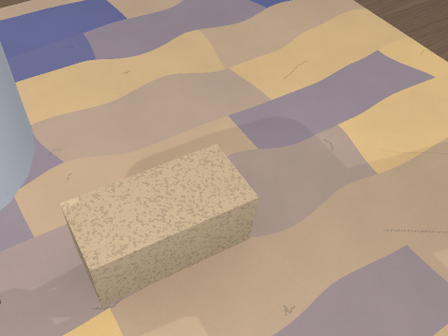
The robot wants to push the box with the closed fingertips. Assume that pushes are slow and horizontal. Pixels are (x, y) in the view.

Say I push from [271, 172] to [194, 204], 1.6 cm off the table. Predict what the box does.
It slides along with almost no turn.
